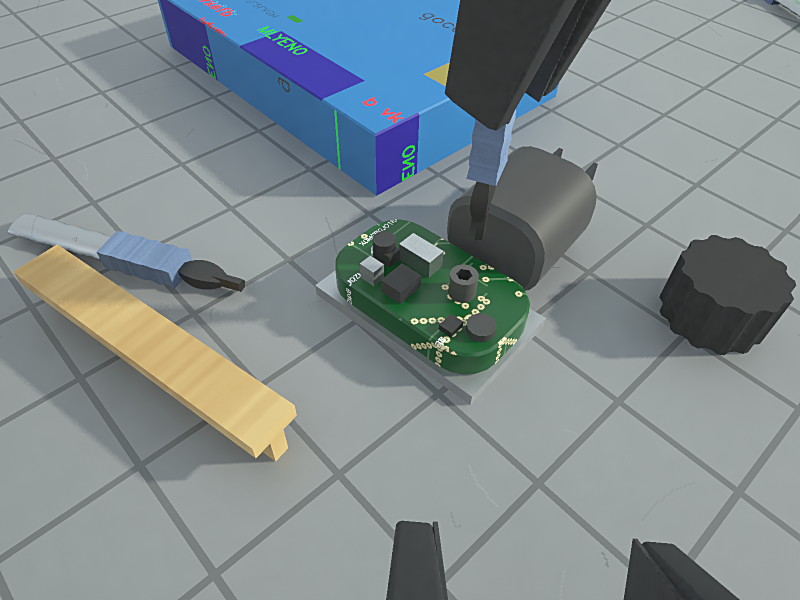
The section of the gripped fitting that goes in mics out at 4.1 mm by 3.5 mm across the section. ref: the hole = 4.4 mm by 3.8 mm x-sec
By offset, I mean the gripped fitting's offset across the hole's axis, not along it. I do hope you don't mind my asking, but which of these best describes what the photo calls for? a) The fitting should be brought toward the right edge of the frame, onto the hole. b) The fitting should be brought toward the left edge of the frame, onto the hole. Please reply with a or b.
b
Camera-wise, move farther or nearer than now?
Nearer
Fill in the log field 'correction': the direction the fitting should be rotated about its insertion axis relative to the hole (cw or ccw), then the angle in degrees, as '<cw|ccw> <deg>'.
cw 21
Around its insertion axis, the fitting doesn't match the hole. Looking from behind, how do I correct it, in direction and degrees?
Clockwise by 21°
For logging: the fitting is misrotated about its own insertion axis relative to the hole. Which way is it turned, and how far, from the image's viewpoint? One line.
counterclockwise 21 degrees
